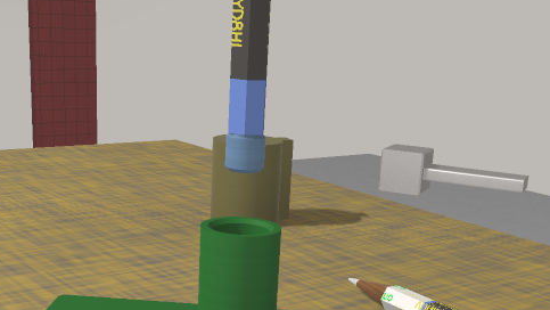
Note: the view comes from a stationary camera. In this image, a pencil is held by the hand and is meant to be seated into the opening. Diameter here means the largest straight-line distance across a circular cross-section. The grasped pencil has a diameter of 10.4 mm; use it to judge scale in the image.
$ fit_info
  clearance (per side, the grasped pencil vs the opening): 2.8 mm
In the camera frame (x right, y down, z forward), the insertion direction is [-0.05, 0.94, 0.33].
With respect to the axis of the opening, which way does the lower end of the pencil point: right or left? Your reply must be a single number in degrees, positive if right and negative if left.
0.0

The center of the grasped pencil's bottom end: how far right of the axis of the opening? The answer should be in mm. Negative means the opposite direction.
0.2

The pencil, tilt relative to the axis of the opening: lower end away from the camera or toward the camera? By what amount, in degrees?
0.0 degrees
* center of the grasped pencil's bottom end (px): (244, 170)
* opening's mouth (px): (241, 226)
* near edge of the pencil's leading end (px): (244, 173)
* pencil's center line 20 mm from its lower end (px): (247, 92)
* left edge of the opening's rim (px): (211, 224)
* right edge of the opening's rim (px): (269, 227)
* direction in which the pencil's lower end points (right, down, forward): [-0.05, 0.94, 0.33]
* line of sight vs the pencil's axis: 79.6 degrees
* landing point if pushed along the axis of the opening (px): (241, 227)
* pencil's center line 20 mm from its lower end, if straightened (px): (247, 92)
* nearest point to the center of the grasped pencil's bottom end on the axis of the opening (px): (243, 169)
